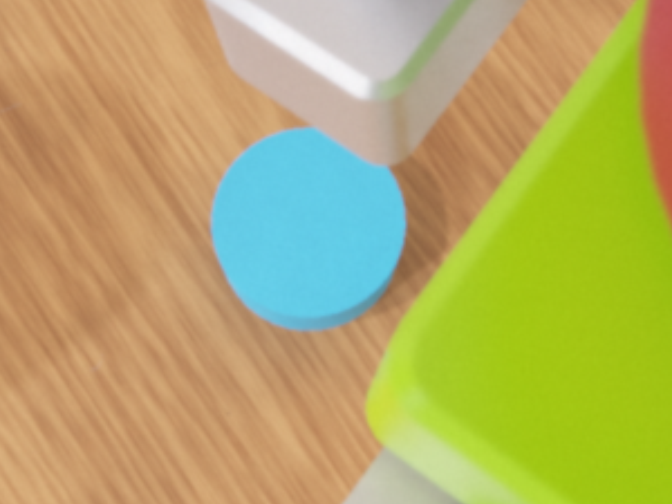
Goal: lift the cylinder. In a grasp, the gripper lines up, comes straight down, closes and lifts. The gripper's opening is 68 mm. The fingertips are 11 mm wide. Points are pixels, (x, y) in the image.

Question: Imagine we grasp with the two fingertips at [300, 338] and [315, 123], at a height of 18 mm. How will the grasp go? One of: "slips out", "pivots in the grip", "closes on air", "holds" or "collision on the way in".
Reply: holds
